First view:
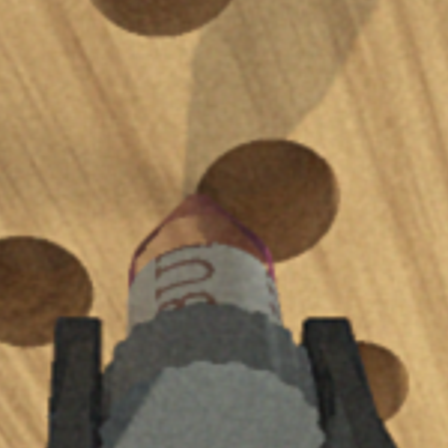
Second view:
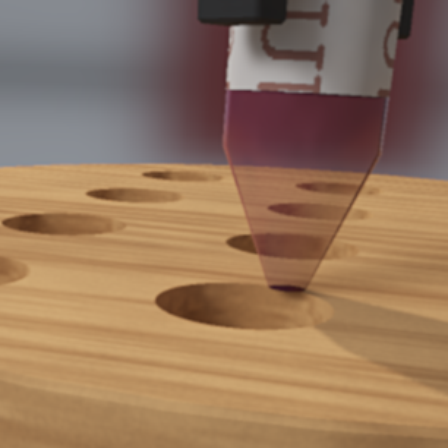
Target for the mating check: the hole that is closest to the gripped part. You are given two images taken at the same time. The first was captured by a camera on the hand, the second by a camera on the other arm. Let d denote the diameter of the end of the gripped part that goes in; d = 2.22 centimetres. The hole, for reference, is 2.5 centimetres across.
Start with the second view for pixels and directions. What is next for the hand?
Tilt the gripped part's tail end 2° to the near side, pivoting on its tip. Shift the gripped part 6.0 mm left and 10.1 mm to the near side. Then slide it straight in.
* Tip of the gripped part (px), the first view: (197, 207)
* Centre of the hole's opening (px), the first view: (266, 204)
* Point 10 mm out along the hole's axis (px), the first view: (273, 236)
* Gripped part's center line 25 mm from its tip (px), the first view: (202, 296)
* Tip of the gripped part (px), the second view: (286, 288)
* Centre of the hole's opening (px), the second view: (243, 303)
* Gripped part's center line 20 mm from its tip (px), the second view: (301, 149)
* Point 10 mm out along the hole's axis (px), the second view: (249, 232)
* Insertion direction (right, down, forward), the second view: [-0.04, 0.93, 0.37]
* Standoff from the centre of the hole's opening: 0.3 mm
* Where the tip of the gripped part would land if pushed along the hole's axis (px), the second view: (286, 289)
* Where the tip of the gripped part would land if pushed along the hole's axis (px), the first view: (197, 206)
